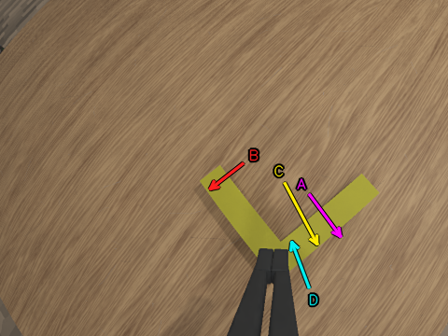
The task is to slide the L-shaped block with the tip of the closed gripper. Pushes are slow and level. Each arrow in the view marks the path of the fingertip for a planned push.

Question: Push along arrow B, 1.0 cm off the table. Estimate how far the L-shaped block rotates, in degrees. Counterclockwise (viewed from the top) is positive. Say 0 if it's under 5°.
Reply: 21
